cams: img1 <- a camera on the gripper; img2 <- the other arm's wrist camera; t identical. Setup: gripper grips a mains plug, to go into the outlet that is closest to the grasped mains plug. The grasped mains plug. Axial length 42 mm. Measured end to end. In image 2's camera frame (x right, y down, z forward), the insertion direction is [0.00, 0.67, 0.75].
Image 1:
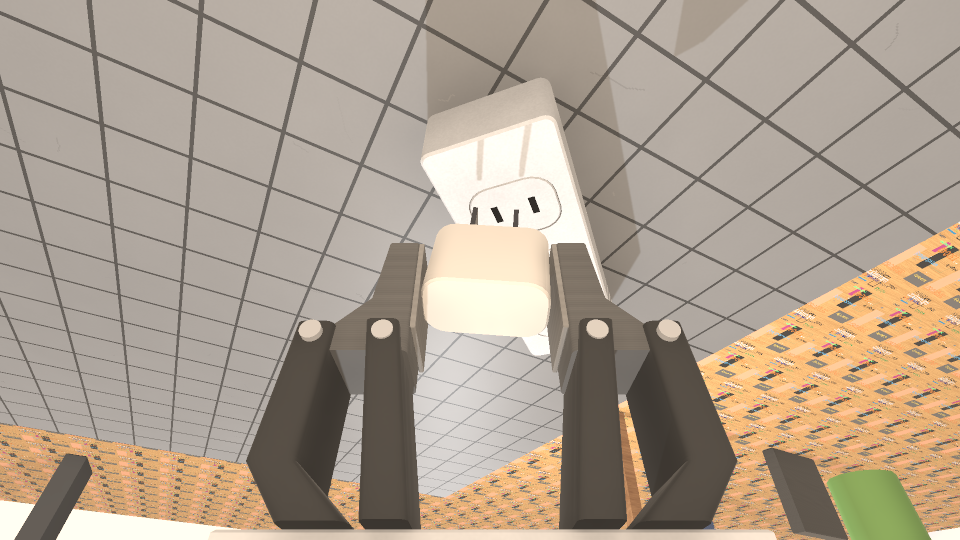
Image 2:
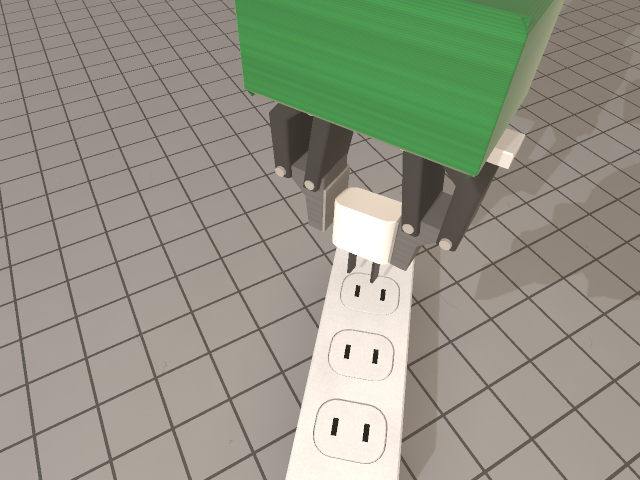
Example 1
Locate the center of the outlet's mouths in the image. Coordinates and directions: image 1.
x=515, y=210
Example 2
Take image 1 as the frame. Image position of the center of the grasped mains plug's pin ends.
x=495, y=216
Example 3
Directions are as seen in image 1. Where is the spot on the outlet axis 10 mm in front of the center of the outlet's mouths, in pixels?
x=516, y=231
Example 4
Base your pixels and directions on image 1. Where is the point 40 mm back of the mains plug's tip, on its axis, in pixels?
x=485, y=303
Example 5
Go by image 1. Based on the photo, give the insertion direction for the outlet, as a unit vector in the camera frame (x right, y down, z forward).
[0.02, -0.76, 0.65]
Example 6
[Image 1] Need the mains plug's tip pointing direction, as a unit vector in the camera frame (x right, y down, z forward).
[0.09, -0.63, 0.77]
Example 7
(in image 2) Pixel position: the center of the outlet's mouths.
x=370, y=292
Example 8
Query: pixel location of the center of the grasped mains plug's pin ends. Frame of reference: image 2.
x=362, y=275
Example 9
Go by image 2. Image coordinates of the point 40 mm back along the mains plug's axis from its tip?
x=370, y=208
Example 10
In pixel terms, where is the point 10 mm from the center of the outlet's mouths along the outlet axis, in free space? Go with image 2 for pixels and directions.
x=371, y=281
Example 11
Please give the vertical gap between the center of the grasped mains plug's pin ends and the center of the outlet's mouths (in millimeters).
7 mm
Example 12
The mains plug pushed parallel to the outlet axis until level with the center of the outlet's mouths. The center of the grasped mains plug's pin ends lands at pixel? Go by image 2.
x=361, y=282
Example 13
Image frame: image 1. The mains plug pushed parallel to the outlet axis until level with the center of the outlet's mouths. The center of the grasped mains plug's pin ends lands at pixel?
x=495, y=202
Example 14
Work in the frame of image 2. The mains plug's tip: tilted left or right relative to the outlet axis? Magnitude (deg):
left, 0.3°
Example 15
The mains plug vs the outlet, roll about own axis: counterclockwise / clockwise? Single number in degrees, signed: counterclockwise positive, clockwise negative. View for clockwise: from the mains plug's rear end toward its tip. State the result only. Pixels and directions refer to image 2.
-21.2
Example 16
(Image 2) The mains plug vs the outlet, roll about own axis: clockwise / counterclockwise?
clockwise
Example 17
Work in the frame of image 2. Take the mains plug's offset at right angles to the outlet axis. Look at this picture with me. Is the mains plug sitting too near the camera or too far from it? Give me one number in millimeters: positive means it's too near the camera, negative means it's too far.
-5 mm
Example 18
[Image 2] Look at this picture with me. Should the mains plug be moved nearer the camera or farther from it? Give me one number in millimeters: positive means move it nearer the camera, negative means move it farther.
+5 mm
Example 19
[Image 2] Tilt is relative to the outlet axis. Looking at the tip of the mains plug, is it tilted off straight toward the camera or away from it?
Toward
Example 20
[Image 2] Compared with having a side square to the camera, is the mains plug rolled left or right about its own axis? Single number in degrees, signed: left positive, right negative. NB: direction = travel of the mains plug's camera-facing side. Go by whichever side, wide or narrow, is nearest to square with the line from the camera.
23.2
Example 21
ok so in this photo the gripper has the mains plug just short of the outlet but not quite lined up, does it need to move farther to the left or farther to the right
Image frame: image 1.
farther to the right
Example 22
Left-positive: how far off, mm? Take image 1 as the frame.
6 mm
